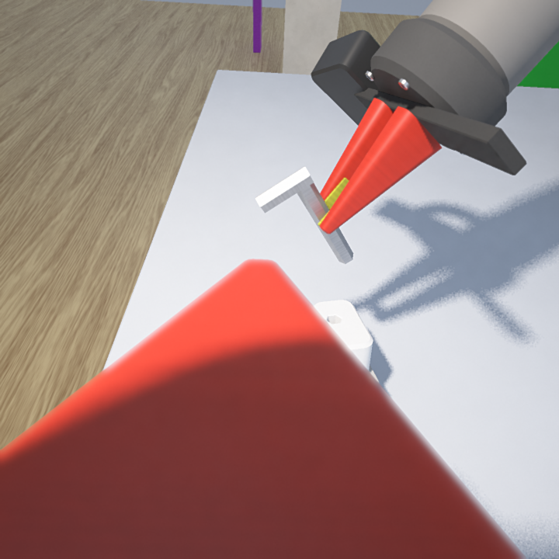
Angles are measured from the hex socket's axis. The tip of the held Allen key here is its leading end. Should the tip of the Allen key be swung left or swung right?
It should be swung left.
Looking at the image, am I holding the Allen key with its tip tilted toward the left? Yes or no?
No
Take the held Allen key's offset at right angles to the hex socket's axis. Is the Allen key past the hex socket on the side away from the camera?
Yes
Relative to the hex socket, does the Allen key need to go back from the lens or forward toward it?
Forward toward the lens, 1.8 mm.
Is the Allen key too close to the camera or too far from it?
Too far
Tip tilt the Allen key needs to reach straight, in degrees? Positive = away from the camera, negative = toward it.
-26°
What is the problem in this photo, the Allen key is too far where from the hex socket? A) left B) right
B
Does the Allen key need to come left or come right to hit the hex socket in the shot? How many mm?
Left, 4.3 mm
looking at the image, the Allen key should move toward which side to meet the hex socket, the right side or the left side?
the left side
